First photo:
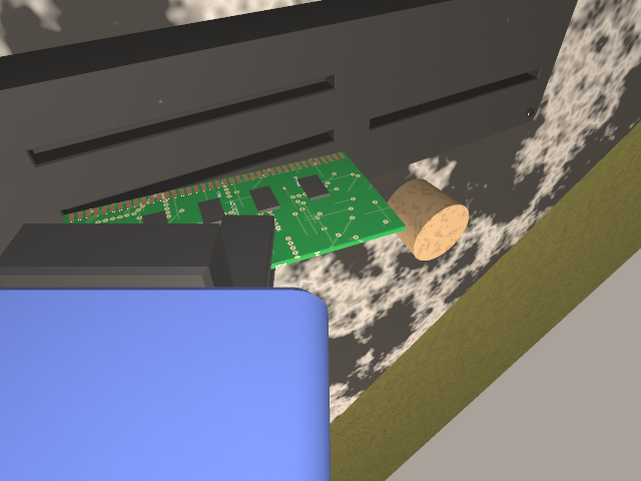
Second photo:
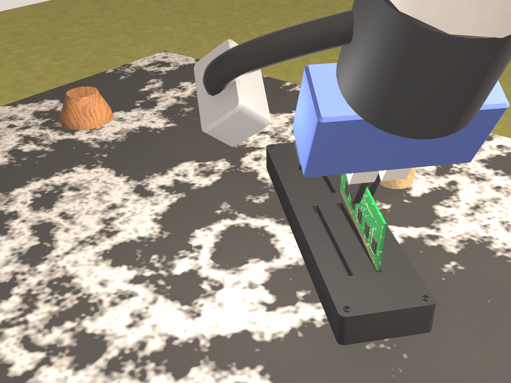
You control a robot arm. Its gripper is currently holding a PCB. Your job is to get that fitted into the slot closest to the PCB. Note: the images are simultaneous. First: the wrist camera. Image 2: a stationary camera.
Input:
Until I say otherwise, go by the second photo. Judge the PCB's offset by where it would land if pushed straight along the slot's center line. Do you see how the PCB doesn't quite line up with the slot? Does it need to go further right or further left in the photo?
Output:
It needs to go further left.
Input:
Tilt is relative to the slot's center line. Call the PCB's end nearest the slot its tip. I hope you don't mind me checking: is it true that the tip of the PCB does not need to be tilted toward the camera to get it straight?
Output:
No
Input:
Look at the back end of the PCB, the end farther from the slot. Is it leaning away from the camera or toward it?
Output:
Toward it
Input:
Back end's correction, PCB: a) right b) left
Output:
b
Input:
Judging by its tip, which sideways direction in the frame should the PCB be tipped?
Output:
Right
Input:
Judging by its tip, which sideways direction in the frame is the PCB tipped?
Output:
Left
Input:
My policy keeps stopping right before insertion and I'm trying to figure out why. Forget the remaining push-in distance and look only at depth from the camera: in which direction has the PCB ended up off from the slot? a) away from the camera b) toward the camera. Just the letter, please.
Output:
b
